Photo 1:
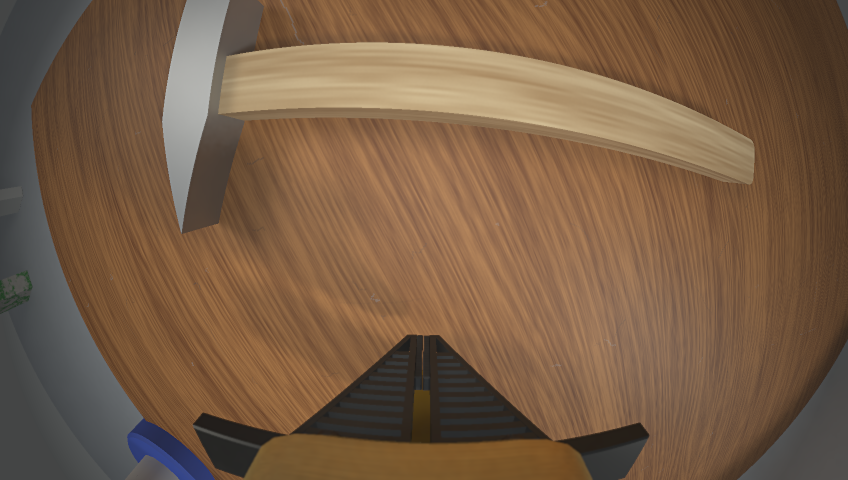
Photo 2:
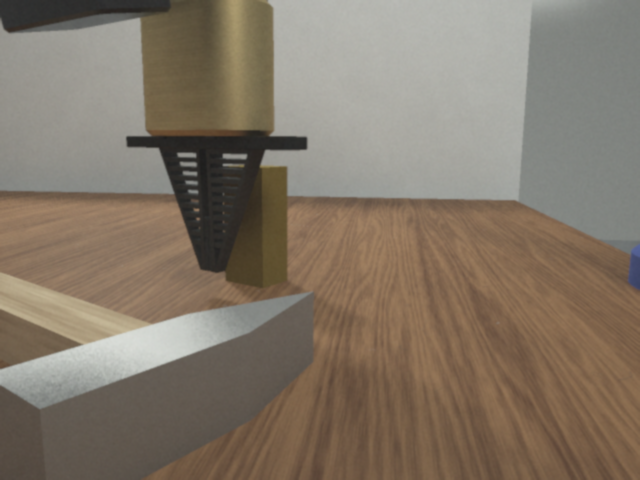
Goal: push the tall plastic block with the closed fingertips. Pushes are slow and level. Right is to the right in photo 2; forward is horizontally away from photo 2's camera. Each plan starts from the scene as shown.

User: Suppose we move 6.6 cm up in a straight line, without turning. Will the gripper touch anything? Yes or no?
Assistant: No

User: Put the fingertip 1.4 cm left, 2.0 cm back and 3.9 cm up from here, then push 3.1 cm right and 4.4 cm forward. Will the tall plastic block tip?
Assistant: Yes
